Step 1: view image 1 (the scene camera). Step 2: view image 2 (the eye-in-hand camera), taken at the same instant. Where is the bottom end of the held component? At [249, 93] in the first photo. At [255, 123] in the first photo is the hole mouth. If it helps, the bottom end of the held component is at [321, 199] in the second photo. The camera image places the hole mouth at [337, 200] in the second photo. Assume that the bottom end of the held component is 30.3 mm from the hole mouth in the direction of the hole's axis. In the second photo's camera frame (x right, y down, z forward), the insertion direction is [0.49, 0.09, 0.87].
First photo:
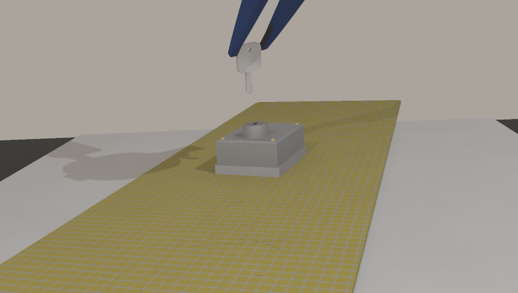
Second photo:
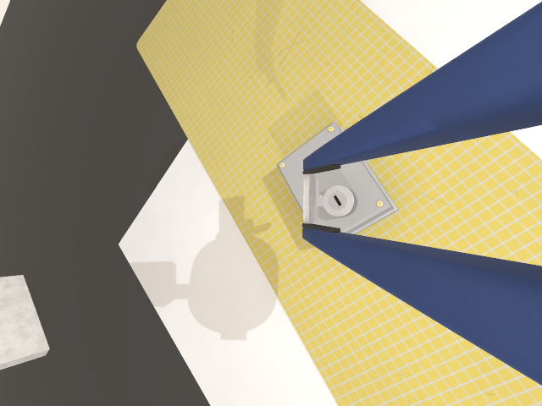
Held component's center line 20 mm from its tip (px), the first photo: [249, 73]
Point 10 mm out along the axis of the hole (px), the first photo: [254, 113]
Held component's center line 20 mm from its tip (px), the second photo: [316, 199]
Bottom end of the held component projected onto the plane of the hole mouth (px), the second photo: [334, 203]
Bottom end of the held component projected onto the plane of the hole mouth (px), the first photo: [251, 123]
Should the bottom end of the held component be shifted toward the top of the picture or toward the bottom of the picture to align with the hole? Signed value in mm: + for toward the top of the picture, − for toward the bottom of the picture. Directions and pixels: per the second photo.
+3
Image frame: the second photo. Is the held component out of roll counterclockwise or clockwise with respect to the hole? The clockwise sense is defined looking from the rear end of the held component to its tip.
Clockwise
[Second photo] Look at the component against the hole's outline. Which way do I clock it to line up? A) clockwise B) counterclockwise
B
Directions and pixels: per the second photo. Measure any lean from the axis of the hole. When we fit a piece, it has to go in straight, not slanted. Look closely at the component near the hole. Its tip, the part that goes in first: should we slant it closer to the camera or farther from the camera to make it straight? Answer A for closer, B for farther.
A
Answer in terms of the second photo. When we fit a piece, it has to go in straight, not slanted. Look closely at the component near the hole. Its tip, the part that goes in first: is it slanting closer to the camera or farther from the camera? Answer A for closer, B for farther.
B
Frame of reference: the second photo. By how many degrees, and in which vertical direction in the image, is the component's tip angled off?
2° up
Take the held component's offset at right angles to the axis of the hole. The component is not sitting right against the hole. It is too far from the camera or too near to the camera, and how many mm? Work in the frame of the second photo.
Too far from the camera, by 1 mm.
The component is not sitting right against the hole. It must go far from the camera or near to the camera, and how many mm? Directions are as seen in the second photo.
Near to the camera, by 1 mm.
